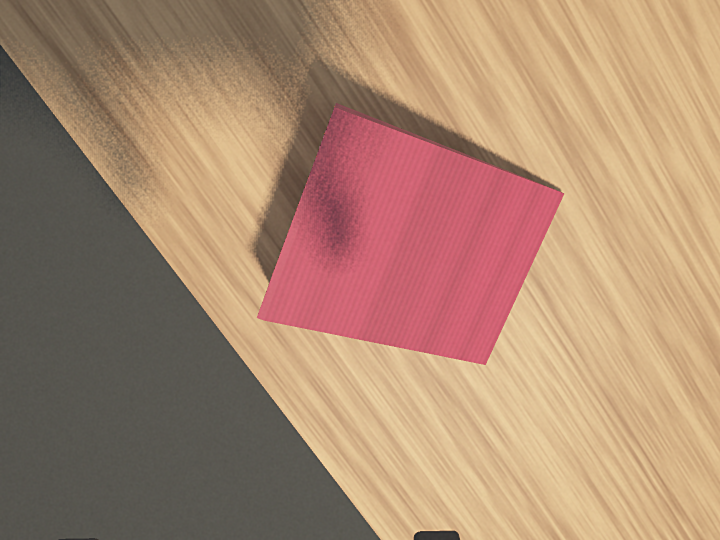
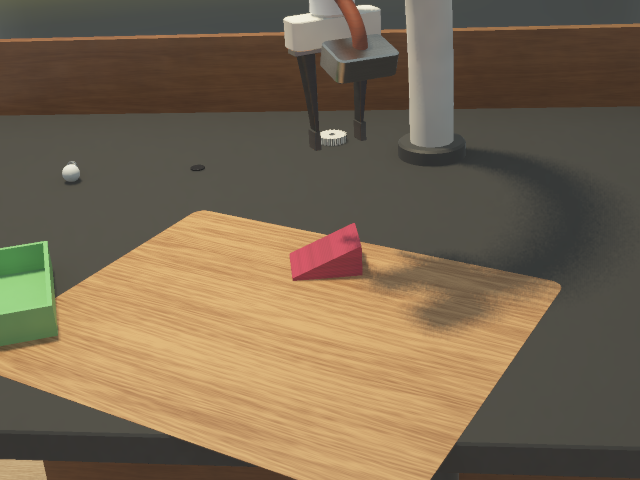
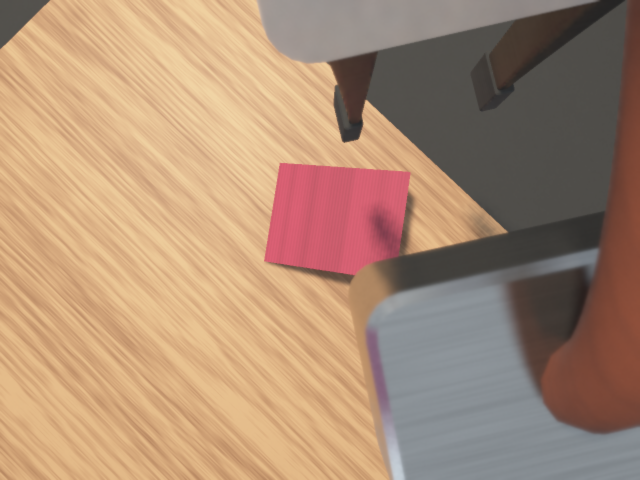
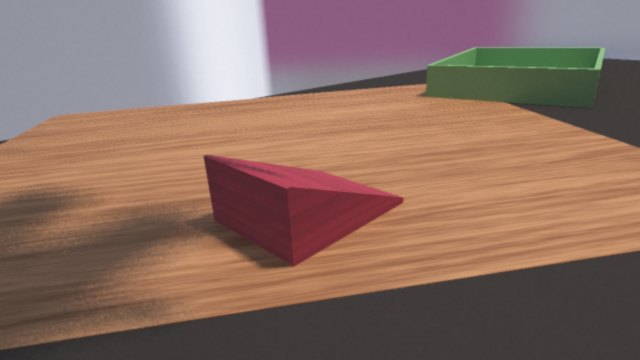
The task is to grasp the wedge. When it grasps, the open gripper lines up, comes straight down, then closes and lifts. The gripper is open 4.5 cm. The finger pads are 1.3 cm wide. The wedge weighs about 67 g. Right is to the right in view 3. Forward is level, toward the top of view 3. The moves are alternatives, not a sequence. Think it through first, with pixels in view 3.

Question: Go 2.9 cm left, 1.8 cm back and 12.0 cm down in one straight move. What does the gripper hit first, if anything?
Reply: Path of the gripper's tip: (414, 105) to (330, 199)
Height above the table: 12.0 cm to 0.0 cm
After 9.2 cm, a finger hits the wedge at (402, 182).
Answer: The wedge

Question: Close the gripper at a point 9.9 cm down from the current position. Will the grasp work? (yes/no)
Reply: Open fingertips: (343, 169) and (424, 151)
Their height above the table: 2.1 cm
Way in: clear.
The fingers overlap it by 0.6 cm from their tips.
They meet a corner or a slope.
That's too steep for friction to hold.
Answer: no
